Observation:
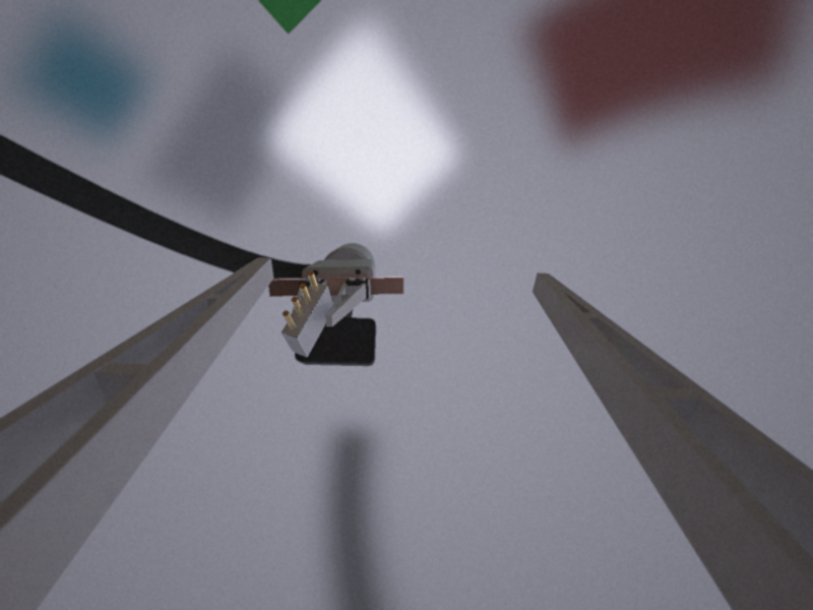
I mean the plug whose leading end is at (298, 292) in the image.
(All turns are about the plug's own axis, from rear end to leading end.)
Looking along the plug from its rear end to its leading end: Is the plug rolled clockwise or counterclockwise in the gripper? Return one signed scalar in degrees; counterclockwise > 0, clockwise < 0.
23
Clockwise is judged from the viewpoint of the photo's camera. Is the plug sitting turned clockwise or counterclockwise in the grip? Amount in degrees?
23 degrees clockwise
